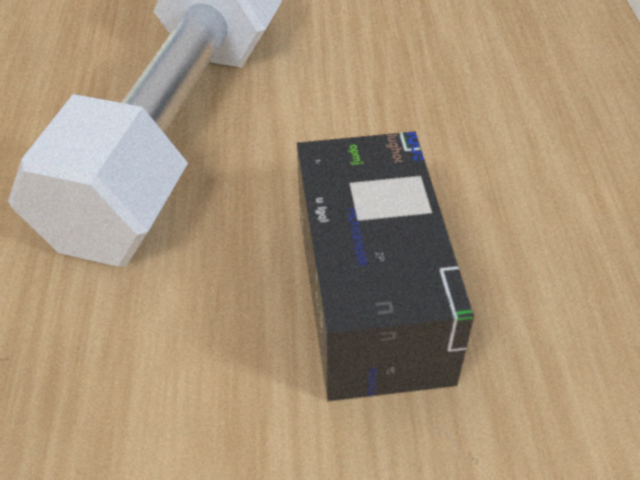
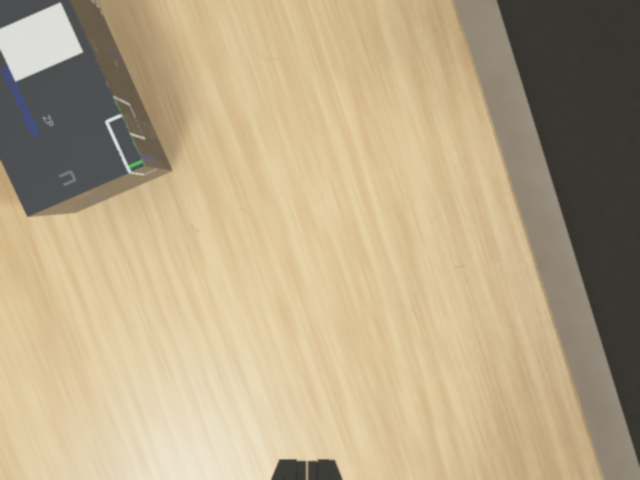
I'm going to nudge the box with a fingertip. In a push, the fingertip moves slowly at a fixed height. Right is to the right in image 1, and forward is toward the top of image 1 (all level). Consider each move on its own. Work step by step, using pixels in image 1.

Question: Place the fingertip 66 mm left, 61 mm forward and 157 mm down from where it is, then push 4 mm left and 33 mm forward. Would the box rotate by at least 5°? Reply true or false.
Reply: Center of mass: (373, 259)
Path: (402, 427) to (385, 350)
The line of the push goes through the center of mass.
That leaves almost no lever to turn it.
Answer: false

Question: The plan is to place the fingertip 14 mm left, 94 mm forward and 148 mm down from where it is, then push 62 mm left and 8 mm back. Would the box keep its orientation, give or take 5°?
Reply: Center of mass: (373, 259)
Path: (534, 336) to (372, 355)
Looking along the push, its line passes 38 mm left of the center of mass.
Pushing on the left turns it clockwise.
Answer: No.

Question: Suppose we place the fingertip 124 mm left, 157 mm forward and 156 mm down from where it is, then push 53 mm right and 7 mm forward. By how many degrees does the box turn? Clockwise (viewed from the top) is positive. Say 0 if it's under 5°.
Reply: Center of mass: (373, 259)
Path: (257, 229) to (377, 217)
Looking along the push, its line passes 38 mm left of the center of mass.
Pushing on the left turns it clockwise.
Answer: 41
